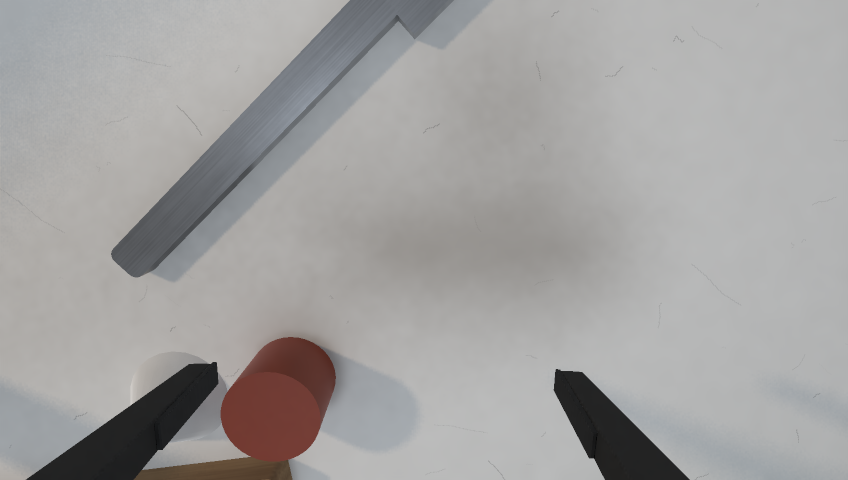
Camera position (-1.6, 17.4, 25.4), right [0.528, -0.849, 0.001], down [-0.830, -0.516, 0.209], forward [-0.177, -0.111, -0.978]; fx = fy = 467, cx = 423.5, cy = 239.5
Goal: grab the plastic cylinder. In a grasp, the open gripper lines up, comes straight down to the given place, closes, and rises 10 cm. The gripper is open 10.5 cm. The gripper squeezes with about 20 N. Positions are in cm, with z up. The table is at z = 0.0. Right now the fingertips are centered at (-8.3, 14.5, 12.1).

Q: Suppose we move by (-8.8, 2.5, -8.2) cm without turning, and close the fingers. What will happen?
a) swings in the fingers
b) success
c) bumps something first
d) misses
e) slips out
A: b
